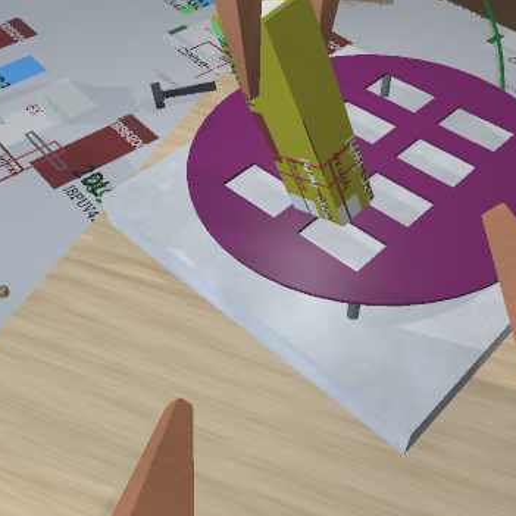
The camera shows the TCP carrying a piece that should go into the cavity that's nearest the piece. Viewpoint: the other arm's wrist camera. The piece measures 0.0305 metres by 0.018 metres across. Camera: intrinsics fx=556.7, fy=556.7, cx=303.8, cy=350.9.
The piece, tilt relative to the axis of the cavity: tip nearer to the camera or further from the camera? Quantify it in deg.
nearer, 6 degrees
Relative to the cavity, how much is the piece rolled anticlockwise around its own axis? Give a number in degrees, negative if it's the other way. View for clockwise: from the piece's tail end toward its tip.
-4
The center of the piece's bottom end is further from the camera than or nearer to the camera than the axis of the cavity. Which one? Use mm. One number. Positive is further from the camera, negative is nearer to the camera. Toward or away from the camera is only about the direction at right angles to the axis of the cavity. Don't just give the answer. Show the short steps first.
Tip at [334, 205], cavity at [342, 238]
Gap along the axis ≈ 10.2 mm
Pushed straight in, it lands at [333, 223]
Its miss has a component of 14.0 px further from the camera
Scale that way ≈ 1.71 px/mm
Offset = 14.0 / 1.71 = 8.2 mm
Final answer: 8.2
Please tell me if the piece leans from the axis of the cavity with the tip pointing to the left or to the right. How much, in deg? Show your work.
Tip at [334, 205]
50 mm back along its center line: [288, 88]
If it were straight, that would be at [339, 89]
The difference has a component of 51.5 px to the left
At about 2.95 px/mm, that's 51.5 / 2.95 = 17.5 mm
Its tail end leans asin(17.5 / 50) = 20° that way, so its tip points to the right
Final answer: right, 20 degrees
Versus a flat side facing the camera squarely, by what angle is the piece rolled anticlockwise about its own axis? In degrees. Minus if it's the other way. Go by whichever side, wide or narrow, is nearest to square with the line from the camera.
32
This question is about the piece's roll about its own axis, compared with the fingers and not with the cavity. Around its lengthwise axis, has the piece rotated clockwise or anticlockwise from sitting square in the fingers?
anticlockwise
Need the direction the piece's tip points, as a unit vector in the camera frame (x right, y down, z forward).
[0.35, 0.62, 0.71]
